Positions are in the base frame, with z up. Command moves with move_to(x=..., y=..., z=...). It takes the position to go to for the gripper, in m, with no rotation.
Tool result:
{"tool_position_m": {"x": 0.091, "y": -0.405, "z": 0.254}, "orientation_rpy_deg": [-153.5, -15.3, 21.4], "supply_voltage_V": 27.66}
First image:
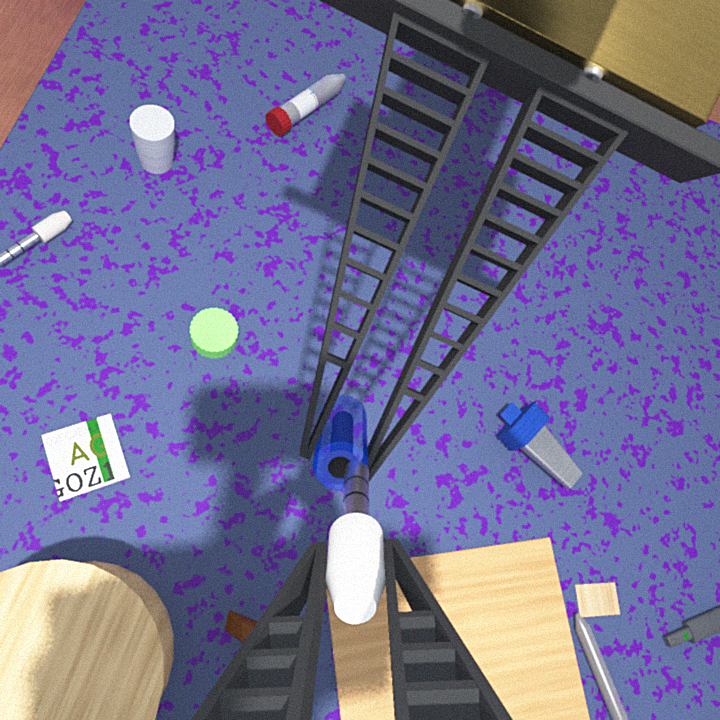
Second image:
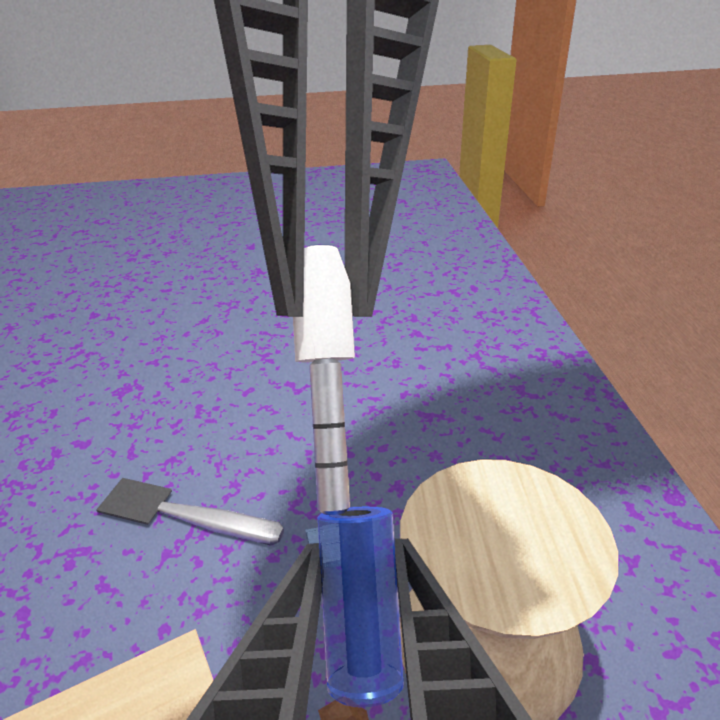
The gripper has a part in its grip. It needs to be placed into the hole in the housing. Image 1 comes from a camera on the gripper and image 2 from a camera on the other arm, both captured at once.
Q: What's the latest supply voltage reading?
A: 27.66 V
